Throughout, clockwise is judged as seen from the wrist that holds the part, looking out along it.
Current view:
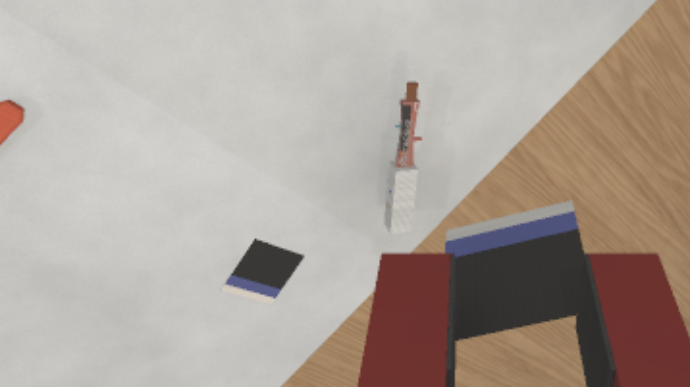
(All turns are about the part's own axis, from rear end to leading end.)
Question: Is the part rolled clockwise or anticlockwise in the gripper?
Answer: Anticlockwise

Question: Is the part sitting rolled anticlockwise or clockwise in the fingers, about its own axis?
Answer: Anticlockwise
